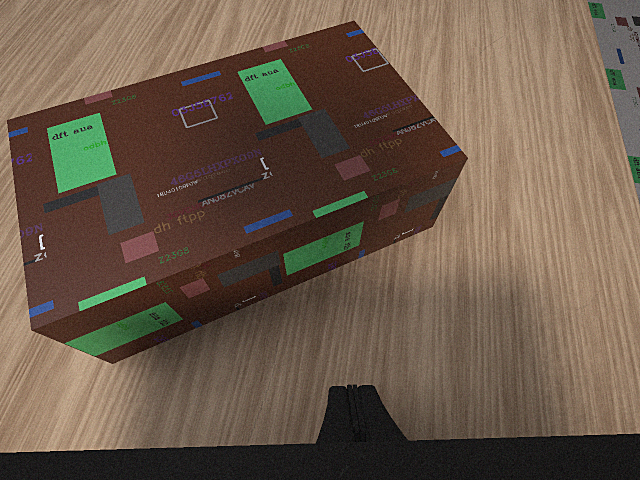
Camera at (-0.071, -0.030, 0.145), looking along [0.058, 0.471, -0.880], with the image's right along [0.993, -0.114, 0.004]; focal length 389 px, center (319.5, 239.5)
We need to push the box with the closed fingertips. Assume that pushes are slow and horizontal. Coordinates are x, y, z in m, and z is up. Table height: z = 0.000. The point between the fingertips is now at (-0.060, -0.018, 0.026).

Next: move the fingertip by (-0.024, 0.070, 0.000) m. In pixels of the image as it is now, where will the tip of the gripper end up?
(257, 199)

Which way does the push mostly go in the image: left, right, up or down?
up

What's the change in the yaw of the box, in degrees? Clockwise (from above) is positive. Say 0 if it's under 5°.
0
